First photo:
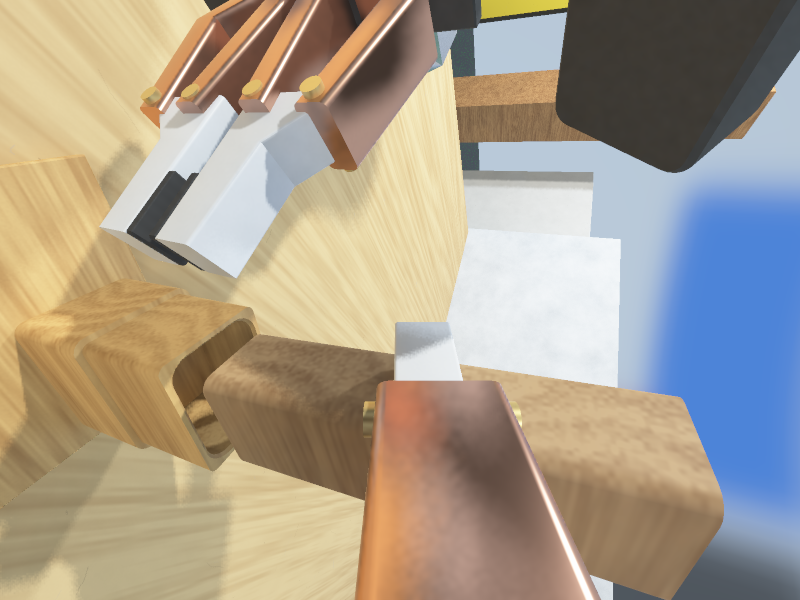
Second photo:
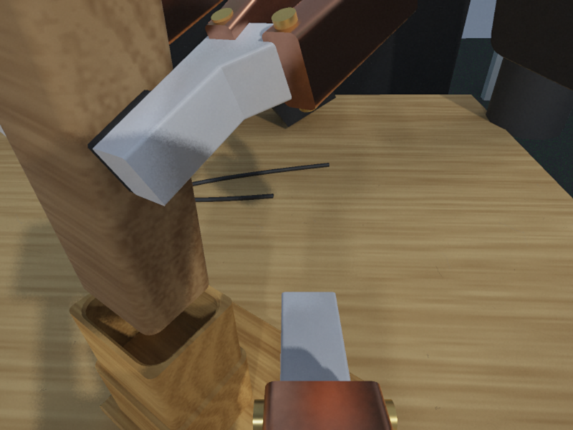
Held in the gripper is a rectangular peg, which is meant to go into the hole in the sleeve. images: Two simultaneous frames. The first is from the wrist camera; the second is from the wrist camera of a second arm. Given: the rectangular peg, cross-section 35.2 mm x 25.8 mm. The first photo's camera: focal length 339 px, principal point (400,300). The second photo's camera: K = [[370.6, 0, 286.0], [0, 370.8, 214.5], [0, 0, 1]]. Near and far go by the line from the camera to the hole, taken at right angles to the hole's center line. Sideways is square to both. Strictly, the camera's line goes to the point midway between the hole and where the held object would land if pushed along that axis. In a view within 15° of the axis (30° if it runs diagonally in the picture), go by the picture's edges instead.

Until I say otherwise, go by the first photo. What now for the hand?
Tilt the rectangular peg's rear end 3 degrees toward the bottom of the picture and 3 degrees further from the camera, pivoting on its tip. Then slide it straight in.
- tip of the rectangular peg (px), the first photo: (253,396)
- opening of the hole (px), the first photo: (232,387)
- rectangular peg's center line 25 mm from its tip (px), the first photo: (319,412)
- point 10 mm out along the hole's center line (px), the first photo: (255,394)
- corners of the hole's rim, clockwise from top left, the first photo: (167,372), (247,314), (275,397), (216,463)
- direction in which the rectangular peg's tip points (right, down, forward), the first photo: [-0.93, -0.08, 0.36]
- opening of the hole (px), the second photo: (151,305)
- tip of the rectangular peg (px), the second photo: (146,282)
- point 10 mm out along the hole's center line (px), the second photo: (143,285)
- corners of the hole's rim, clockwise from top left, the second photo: (76,308), (150,256), (224,302), (152,371)
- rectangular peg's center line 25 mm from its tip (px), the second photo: (126,224)
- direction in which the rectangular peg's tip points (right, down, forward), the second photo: [-0.02, 0.77, 0.64]
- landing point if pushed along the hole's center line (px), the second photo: (153,303)
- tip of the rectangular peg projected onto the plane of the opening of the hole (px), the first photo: (229,389)
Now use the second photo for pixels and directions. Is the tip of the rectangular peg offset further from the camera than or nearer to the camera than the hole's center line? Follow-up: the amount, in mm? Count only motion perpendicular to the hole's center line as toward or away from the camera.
further, 0.4 mm
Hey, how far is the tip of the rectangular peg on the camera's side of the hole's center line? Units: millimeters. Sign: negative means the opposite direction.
-0.4
